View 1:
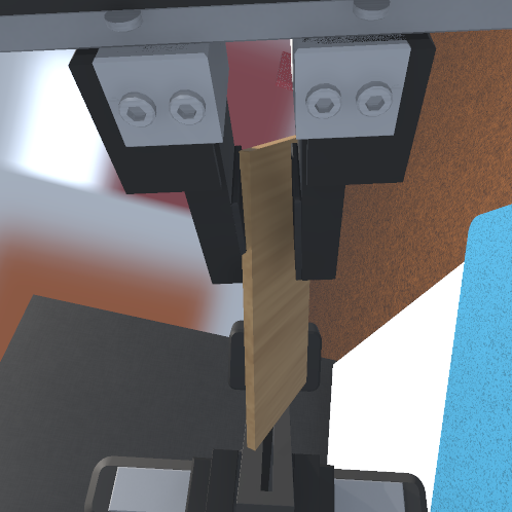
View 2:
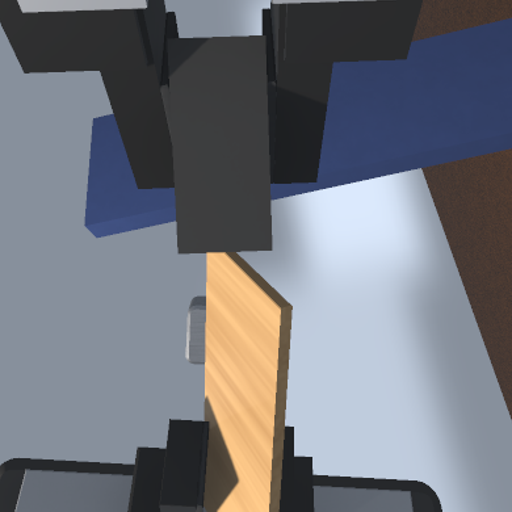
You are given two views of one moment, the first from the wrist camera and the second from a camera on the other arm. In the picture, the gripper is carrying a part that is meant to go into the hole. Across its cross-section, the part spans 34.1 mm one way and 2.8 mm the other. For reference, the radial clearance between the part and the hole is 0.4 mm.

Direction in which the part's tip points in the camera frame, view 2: [0.04, -0.96, -0.28]
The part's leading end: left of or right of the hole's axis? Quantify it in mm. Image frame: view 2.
Right, 3 mm
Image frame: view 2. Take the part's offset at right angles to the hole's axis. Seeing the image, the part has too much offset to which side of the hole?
The right
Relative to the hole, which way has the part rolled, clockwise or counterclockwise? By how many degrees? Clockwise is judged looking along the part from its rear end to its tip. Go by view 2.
Clockwise, 29°
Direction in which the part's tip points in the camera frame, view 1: [-0.01, 0.93, 0.36]
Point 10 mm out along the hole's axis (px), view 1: (270, 423)
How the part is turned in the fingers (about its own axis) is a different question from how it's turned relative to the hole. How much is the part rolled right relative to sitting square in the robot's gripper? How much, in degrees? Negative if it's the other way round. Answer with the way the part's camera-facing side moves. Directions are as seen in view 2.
29
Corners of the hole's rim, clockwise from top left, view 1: (263, 419), (273, 419), (273, 491), (260, 490)
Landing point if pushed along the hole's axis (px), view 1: (276, 449)
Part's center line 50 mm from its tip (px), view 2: (238, 445)
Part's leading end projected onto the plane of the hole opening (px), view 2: (243, 207)
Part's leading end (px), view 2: (245, 266)
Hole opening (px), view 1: (268, 451)
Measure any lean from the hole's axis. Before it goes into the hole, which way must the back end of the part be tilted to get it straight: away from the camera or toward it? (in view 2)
The back end must be tilted 11° toward the camera.
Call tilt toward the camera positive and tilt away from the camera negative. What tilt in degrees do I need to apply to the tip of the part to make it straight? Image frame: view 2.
-11°
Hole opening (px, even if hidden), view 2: (231, 206)
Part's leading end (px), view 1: (279, 411)
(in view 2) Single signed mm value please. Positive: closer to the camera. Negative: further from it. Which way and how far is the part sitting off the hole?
1
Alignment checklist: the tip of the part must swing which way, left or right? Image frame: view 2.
left
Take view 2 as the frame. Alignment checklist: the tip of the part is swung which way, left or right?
right
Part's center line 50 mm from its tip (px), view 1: (280, 271)
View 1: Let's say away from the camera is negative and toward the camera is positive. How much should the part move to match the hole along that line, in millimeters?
+1 mm
